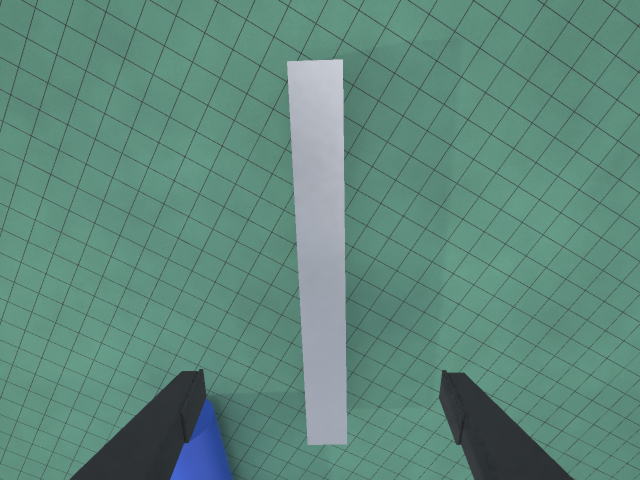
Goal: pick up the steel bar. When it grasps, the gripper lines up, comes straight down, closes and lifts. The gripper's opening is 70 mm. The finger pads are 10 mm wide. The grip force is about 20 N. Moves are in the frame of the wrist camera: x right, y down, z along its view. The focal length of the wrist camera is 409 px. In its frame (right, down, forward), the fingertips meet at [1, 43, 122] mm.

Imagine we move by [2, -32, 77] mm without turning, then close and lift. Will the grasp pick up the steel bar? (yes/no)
yes

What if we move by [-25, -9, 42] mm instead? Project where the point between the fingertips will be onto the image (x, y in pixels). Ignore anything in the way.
[258, 325]

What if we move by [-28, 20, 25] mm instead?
[244, 413]

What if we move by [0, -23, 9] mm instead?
[322, 303]

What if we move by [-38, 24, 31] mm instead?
[219, 419]

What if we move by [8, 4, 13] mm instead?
[346, 382]

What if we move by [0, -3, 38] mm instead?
[321, 340]

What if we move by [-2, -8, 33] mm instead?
[316, 332]

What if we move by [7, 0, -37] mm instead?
[355, 446]
